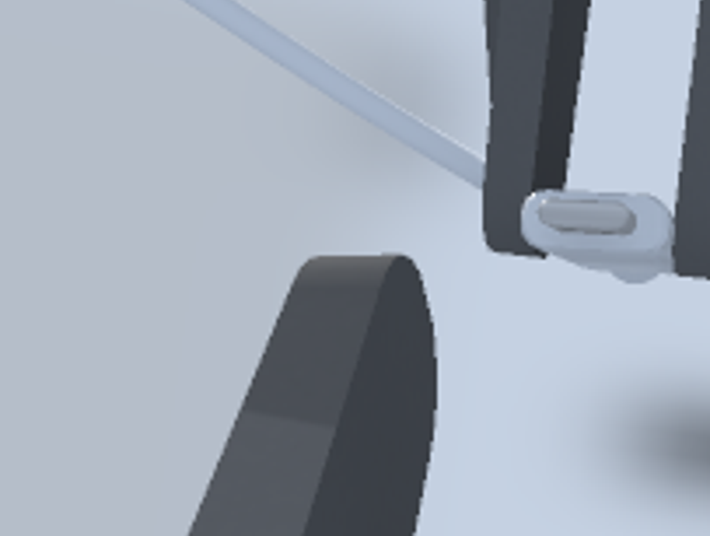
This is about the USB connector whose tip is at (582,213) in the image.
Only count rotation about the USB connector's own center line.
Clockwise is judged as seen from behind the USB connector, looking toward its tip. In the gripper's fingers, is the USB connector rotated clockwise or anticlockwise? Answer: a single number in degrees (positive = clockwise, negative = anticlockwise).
5

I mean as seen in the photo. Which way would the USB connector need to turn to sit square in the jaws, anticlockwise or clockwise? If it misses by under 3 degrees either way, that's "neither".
clockwise

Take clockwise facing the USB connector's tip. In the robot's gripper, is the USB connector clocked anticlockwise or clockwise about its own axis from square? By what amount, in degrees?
anticlockwise, 5 degrees

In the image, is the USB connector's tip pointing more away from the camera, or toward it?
toward
